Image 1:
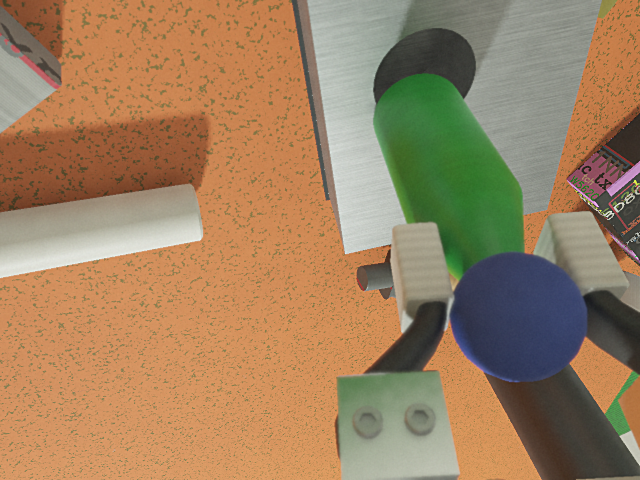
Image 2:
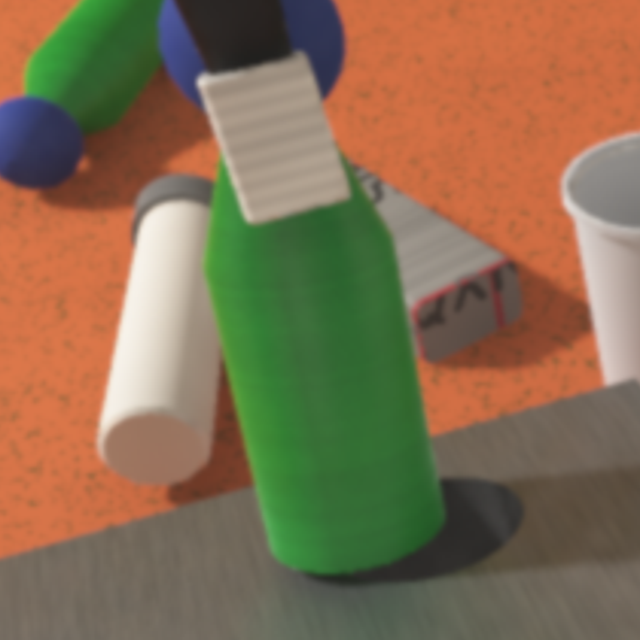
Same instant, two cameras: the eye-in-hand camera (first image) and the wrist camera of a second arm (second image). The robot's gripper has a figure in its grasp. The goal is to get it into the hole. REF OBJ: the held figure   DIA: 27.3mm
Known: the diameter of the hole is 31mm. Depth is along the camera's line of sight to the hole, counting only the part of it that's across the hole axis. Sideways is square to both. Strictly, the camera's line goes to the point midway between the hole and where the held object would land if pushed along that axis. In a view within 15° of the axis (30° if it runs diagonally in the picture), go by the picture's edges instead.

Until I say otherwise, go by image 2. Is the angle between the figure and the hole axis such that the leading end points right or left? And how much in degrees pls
left, 3°
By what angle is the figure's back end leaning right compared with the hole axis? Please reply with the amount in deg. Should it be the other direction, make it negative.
3
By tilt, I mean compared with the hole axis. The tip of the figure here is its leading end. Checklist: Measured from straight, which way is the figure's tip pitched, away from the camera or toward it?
The tip is pitched 4° toward the camera.
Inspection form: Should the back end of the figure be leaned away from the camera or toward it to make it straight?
The back end should be leaned 4° toward the camera.
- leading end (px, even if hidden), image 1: (416, 115)
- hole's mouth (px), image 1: (424, 80)
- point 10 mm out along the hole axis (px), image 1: (435, 98)
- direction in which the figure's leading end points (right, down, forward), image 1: [-0.10, -0.67, 0.74]
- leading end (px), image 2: (359, 531)
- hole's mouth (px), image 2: (428, 527)
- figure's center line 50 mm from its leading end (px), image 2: (296, 234)
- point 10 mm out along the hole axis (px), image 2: (415, 474)
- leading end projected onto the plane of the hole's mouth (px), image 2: (361, 538)
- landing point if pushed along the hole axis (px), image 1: (415, 113)
